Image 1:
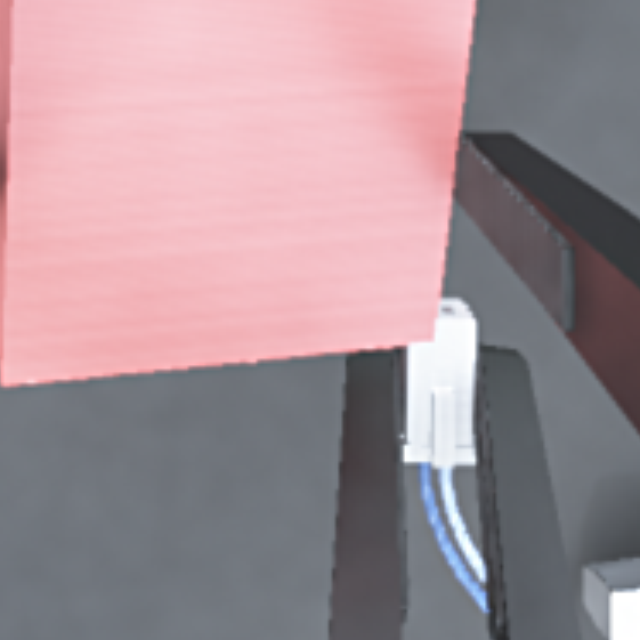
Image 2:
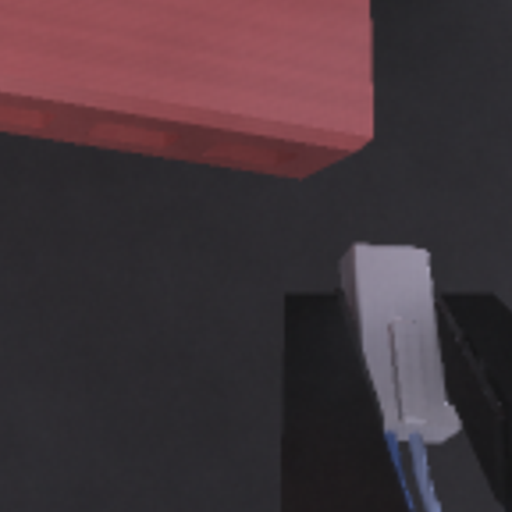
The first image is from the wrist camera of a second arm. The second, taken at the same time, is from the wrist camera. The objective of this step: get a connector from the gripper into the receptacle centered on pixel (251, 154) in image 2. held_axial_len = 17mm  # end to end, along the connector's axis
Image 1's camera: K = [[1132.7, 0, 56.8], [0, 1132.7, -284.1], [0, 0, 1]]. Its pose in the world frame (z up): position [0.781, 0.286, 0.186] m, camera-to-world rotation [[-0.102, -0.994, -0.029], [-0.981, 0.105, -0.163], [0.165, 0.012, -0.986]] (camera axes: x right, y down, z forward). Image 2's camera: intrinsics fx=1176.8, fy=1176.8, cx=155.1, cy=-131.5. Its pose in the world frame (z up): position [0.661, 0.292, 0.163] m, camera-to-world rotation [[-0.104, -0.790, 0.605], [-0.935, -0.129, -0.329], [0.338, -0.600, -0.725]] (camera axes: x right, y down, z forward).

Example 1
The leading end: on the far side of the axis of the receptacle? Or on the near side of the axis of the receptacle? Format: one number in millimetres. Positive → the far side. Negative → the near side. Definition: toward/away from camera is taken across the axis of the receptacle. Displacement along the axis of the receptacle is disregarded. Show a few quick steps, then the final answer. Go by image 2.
Image 2: leading end at (382, 253), receptacle at (251, 154)
Image 1: leading end at (436, 309), receptacle at (324, 308)
Let g be the gap along the axis, d the offset away from image 2's camera, and s the offset to the right in image 2
s ≈ 12.9 mm
In image 2 it looks 9.3 mm out along the axis: 0.96 g + 0.27 d - 0.02 s = 9.3
In image 1 it looks -2.7 mm out along the axis: 0.79 g - 0.61 d + 0.01 s = -2.7
Solving: g = 6.3 mm, d = 12.9 mm
=> +12.9

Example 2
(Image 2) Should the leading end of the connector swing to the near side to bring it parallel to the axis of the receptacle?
Yes

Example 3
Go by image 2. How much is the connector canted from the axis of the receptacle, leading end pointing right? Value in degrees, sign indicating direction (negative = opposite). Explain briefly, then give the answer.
Leading end at (382, 253)
10 mm back along its center line: (393, 355)
If it were straight, that would be at (385, 358)
The difference has a component of 7.0 px right
At about 10.42 px/mm, that's 7.0 / 10.42 = 0.7 mm
Its back end leans asin(0.7 / 10) = 4° that way, so its leading end points left
=> -4

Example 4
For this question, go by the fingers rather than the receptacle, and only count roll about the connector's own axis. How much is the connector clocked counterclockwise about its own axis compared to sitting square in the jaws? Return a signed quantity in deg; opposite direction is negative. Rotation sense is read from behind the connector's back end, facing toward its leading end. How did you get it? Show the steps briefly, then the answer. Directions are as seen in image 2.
Across its leading end, its midline runs from (344, 251) to (420, 256)
Square in the fingers, that would run from (343, 254) to (422, 253)
So it's rolled about 12° clockwise
=> -12

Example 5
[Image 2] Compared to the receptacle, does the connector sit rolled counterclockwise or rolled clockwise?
Counterclockwise

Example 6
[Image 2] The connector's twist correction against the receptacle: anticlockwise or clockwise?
The twist correction is clockwise.
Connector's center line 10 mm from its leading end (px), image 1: (434, 390)
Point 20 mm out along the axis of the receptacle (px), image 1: (309, 459)
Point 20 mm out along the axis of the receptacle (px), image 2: (246, 377)
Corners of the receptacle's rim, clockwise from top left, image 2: (202, 154), (222, 141), (301, 154), (278, 166)
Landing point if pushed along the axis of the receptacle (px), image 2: (380, 191)
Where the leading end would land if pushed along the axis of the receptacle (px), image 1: (442, 263)
